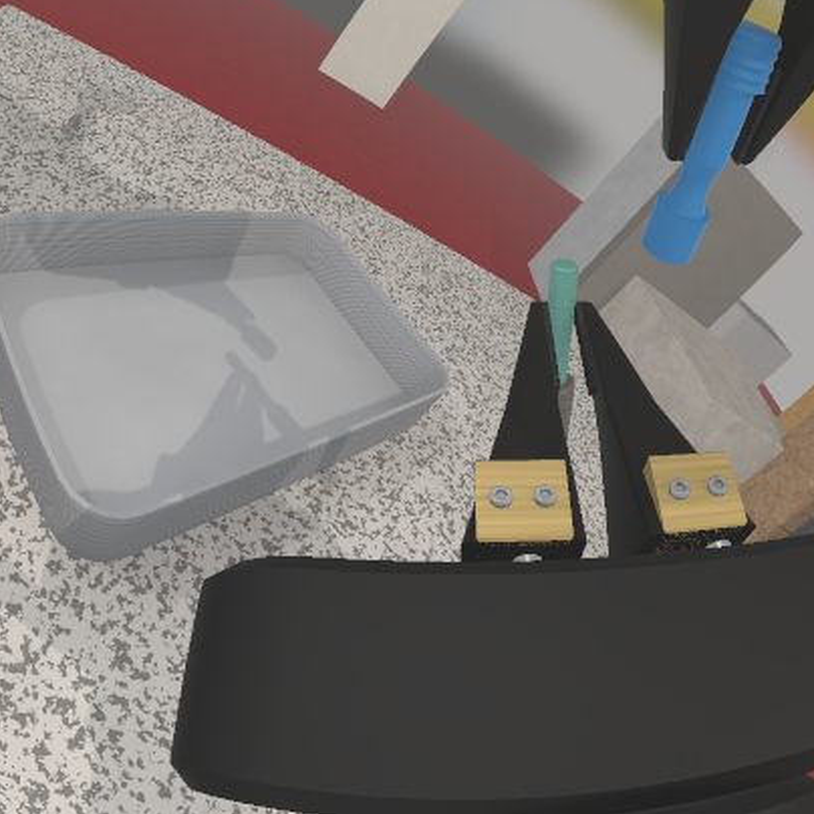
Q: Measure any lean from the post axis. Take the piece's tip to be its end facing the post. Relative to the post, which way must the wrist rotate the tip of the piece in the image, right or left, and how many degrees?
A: Right, 11 degrees
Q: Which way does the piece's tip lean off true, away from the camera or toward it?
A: Away
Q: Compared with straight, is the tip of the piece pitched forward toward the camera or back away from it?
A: The tip is pitched back away from the camera.
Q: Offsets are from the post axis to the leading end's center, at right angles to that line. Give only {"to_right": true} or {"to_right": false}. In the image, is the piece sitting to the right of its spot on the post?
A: {"to_right": true}
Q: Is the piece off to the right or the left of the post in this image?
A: The right
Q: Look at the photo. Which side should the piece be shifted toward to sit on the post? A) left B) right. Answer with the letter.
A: A
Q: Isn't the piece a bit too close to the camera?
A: No
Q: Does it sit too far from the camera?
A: Yes.
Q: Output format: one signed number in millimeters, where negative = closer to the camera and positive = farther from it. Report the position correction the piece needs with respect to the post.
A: -14.3
